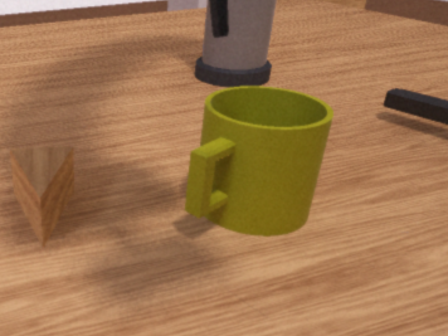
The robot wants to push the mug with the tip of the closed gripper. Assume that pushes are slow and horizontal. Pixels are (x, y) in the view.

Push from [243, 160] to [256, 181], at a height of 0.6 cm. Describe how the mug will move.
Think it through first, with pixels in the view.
In the view, it goes mostly down.
The center of mass is at [251, 168]. Projected to the push's height, it's at [245, 200].
The push's line passes right of the center of mass.
Pushing down, right of the center of mass, turns it clockwise.
Answer: It slides, and turns clockwise by about 5° (seen from above).
